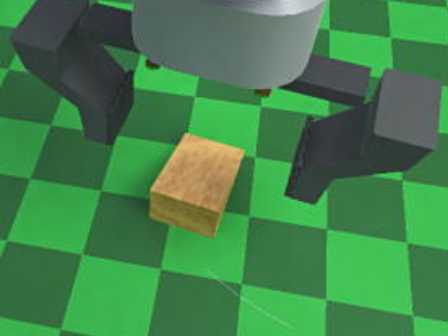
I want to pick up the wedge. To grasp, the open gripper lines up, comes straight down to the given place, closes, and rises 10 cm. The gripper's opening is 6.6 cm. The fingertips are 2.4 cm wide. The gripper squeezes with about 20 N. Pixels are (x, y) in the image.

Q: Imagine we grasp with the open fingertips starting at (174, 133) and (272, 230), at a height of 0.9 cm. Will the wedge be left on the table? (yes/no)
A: yes
